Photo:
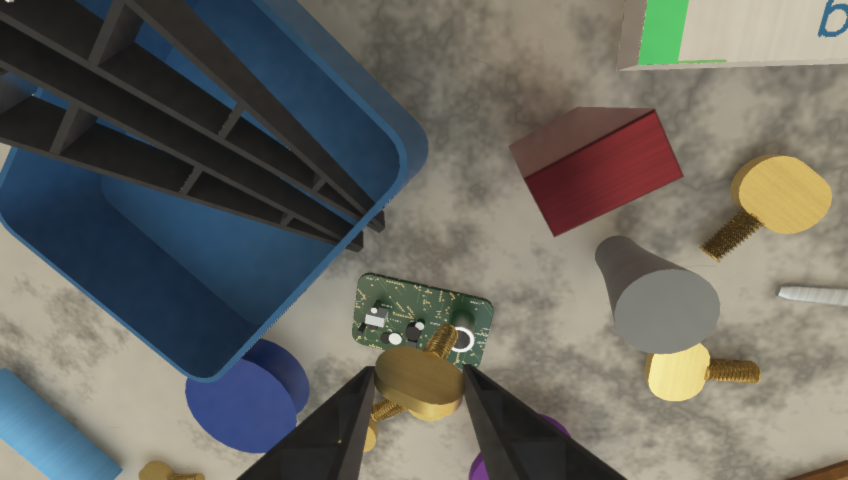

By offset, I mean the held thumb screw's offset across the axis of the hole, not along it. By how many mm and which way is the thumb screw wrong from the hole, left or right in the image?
5.5 mm left

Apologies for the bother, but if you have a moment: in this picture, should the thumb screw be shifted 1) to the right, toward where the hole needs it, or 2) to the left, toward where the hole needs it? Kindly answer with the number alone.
1

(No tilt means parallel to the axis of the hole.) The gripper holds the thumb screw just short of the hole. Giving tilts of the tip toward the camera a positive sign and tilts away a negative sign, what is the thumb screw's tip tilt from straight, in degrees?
+2°

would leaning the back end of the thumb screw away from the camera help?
no

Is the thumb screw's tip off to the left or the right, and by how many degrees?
The right, 13°

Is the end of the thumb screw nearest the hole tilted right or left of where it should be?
right

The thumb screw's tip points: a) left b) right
b

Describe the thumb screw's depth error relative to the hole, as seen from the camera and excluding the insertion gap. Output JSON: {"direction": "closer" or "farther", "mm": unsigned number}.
{"direction": "closer", "mm": 6.9}

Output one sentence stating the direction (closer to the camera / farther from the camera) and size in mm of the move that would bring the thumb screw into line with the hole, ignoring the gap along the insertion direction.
Move it 6.9 mm farther from the camera.

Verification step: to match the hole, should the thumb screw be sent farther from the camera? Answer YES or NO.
YES
